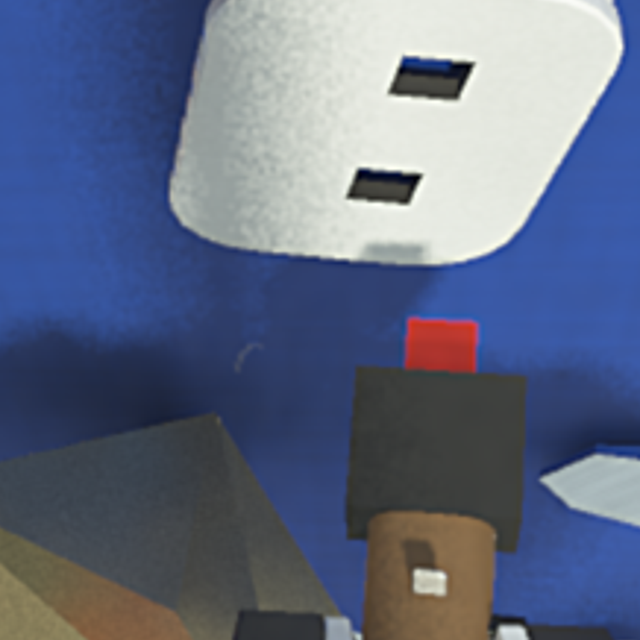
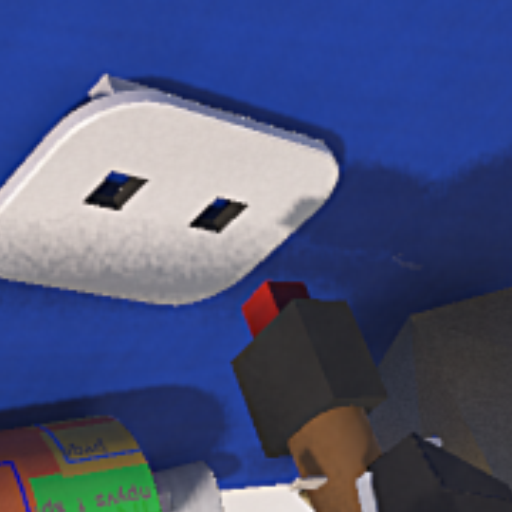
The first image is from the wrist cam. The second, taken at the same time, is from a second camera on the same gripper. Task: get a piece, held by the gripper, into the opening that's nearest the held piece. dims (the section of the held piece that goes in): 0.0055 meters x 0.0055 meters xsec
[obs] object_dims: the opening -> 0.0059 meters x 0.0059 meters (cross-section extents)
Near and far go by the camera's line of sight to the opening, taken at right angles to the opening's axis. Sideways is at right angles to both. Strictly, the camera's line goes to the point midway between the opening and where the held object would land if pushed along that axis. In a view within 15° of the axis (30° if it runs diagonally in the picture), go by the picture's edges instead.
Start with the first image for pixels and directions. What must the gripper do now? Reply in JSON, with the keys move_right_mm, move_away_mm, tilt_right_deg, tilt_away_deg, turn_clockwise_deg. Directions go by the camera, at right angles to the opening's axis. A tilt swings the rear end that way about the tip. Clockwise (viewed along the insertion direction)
{"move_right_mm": -4.8, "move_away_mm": 2.3, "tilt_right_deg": 3, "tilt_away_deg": 2, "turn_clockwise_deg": 12}
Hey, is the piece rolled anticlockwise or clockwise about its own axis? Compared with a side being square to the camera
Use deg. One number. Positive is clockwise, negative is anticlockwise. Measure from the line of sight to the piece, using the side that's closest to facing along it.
0.4
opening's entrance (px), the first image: [383, 186]
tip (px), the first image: [441, 335]
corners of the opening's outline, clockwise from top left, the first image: [357, 166], [424, 173], [409, 205], [344, 199]
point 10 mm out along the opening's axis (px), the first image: [383, 286]
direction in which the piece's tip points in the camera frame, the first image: [0.16, -0.88, 0.45]
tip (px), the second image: [272, 293]
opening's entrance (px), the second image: [218, 215]
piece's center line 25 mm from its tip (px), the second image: [351, 492]
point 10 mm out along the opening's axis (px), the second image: [248, 279]
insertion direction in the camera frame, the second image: [-0.30, -0.79, 0.54]
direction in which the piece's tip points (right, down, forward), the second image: [-0.25, -0.82, 0.51]
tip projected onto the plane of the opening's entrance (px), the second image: [221, 189]
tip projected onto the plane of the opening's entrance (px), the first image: [439, 172]
